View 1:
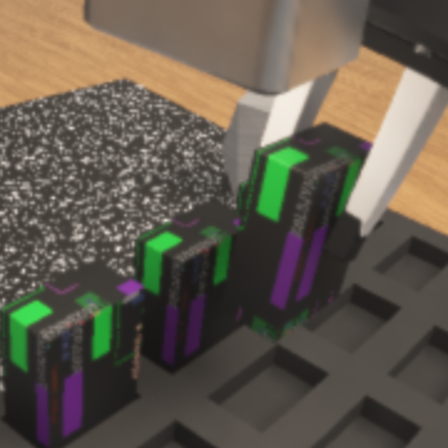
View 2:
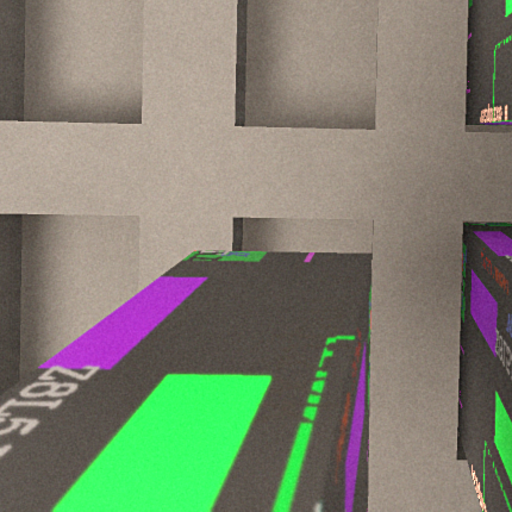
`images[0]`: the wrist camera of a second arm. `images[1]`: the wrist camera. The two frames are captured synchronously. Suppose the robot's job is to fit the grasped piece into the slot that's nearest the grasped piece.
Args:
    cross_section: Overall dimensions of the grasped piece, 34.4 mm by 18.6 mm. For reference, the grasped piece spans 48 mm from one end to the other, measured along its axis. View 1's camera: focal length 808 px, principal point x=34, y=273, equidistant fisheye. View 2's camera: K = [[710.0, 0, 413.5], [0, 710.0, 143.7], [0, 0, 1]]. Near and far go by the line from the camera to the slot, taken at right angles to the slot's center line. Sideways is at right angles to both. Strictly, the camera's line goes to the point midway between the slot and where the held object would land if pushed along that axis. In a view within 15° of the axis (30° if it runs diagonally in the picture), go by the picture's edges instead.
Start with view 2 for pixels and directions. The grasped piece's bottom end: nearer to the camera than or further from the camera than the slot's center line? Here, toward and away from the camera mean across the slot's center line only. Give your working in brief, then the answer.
View 2: leading end at x=283, y=409, slot at x=300, y=340
View 1: leading end at x=281, y=303, slot at x=270, y=385
Let g be the gap along the axis, d the offset away from view 2's camera, and s the offset to the right in view 2
s ≈ 0.5 mm
In view 2 it looks 7.3 mm out along the axis: 0.29 g + 0.96 d - 0.01 s = 7.3
In view 1 it looks 23.0 mm out along the axis: 0.76 g + 0.46 d + 0.46 s = 23.0
Solving: g = 31.0 mm, d = -1.8 mm
=> Nearer
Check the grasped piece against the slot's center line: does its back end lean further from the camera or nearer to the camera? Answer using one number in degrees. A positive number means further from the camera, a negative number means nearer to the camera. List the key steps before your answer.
If it were straight, the grasped piece would be seen about 22° from end-on
It's seen about 26° from end-on
Its back end leans 26 - 22 = 4° further from the camera, so its leading end points nearer to the camera
=> +4
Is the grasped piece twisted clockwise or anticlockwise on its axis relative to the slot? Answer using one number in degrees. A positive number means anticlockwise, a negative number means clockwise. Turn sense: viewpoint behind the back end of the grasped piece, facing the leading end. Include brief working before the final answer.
Across its leading end, its midline runs from x=196, y=408 to x=369, y=410
Matched to the slot, that would run from x=196, y=407 to x=369, y=411
So it's rolled about 0°
=> 0
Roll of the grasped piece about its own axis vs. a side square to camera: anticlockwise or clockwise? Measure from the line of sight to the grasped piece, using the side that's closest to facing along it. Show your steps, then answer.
Across its leading end, its midline runs from x=196, y=408 to x=369, y=410
Square to the camera, that would run from x=201, y=379 to x=363, y=439
So it's rolled about 20° anticlockwise
=> Anticlockwise
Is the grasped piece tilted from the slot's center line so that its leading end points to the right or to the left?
Right
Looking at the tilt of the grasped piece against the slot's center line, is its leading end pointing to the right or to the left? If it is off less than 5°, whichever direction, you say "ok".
ok
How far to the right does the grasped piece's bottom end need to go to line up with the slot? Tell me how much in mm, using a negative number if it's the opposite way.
-0.5
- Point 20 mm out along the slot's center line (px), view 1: x=281, y=333
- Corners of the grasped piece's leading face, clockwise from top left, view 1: x=219, y=310, x=287, y=268, x=338, y=297, x=273, y=344
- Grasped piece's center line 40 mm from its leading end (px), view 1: x=314, y=176
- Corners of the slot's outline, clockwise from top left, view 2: x=232, y=217, x=373, y=219, x=367, y=460, x=228, y=461
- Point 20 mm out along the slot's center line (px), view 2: x=285, y=387
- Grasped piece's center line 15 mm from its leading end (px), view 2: x=253, y=486
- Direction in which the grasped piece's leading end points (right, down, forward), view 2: [-0.01, -0.07, 1.00]
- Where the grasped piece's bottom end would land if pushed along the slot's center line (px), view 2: x=308, y=329
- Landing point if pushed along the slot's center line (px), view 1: x=264, y=386
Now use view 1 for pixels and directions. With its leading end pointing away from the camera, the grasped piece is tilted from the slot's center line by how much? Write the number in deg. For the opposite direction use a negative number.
-2
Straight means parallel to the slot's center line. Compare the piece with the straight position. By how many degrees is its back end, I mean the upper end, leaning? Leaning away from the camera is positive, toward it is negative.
+2°
